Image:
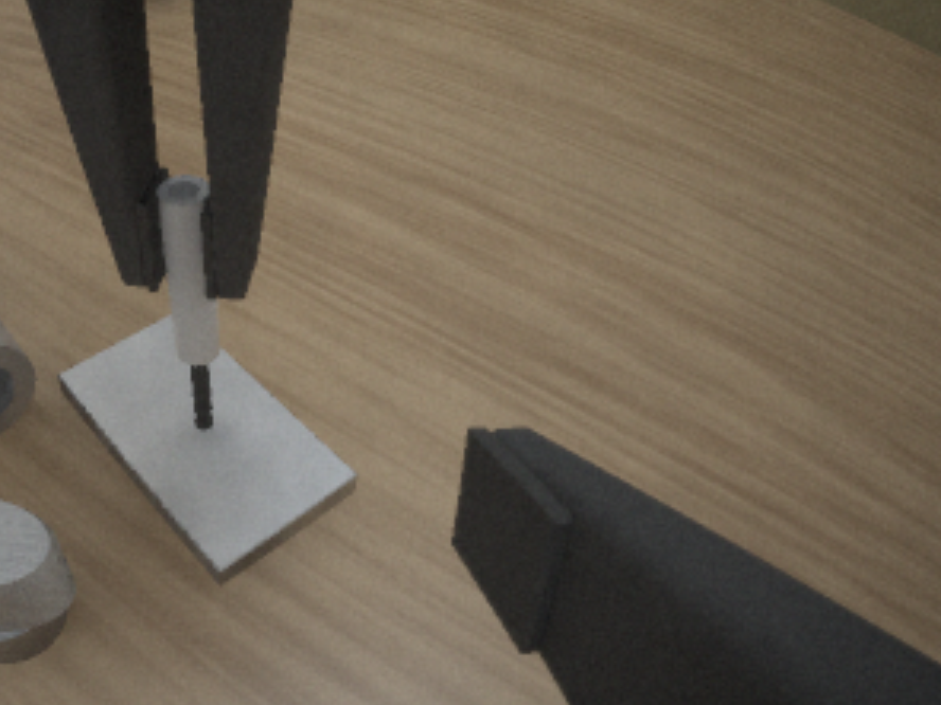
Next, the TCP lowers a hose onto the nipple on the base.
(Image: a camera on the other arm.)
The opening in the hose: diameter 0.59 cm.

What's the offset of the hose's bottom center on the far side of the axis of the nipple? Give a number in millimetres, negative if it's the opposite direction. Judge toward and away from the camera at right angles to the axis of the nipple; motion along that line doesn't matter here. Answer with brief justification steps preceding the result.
Bottom at [198, 350], nipple at [199, 362]
Gap along the axis ≈ 25.2 mm
Pushed straight on, it lands at [204, 420]
Its miss has a component of 58.2 px to the near side
Scale that way ≈ 3.0 px/mm
Offset = 58.2 / 3.0 = 19.4 mm
Answer: -19.4
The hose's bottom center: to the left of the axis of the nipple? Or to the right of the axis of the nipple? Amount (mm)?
0.0 mm
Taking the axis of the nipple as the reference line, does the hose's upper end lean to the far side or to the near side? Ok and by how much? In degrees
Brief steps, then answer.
If it were straight, the hose would be seen about 43° from end-on
It's seen about 43° from end-on
Its upper end leans 43 - 43 = 0°
Answer: 0°
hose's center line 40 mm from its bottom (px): [184, 203]
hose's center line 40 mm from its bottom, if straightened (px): [185, 203]
